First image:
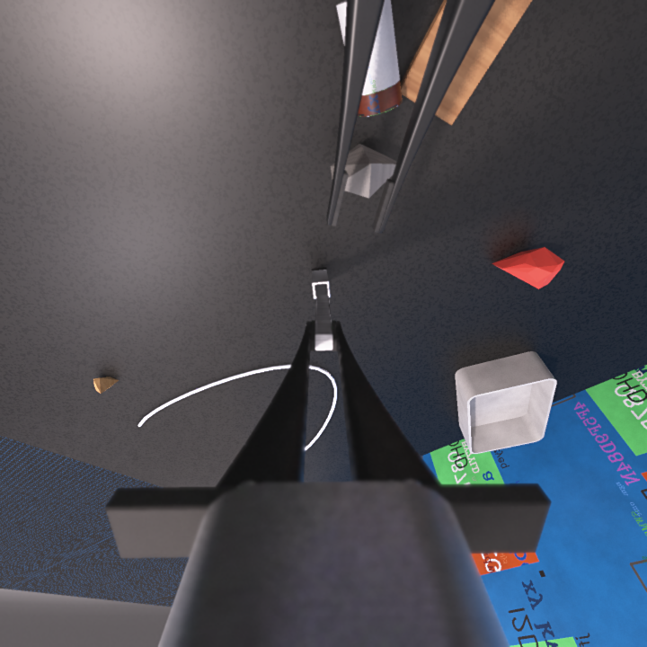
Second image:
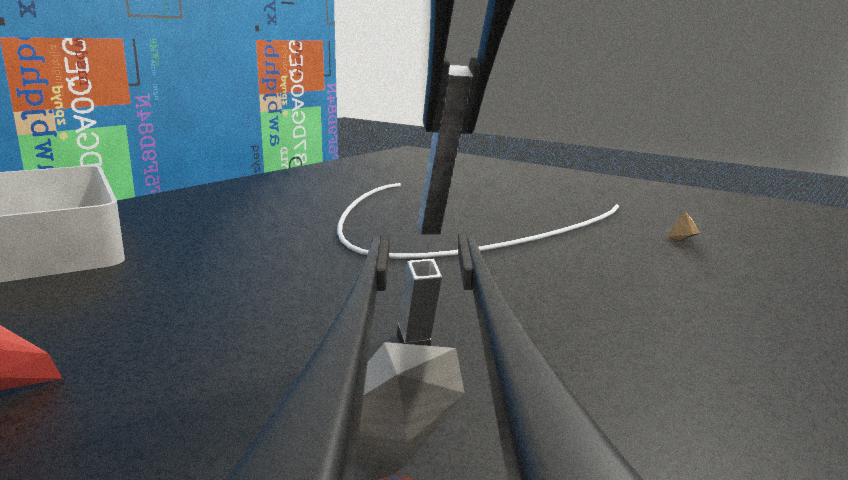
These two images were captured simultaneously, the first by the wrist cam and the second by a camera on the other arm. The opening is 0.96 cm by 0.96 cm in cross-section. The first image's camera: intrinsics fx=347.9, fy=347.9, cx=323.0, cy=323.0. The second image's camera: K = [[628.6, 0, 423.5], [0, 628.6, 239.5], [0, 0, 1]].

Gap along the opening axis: 20.1 mm
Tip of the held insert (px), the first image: [322, 300]
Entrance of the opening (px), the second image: [424, 268]
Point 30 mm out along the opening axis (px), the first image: [322, 302]
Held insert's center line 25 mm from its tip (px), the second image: [438, 176]
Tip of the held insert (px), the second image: [429, 228]
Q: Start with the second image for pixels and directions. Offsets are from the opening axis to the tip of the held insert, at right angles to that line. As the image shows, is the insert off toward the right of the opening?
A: No
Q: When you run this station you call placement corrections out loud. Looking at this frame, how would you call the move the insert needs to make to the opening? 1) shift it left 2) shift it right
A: 2
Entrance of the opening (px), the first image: [321, 290]
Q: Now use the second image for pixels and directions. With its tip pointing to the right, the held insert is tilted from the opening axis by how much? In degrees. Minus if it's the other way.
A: -1
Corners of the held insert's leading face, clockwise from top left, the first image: [316, 295], [328, 294], [328, 306], [316, 306]
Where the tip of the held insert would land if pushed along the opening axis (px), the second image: [423, 265]
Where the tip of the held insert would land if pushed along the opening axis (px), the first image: [321, 292]
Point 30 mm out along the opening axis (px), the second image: [433, 211]
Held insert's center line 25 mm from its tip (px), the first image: [322, 313]
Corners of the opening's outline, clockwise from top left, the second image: [410, 262], [432, 260], [438, 274], [416, 276]
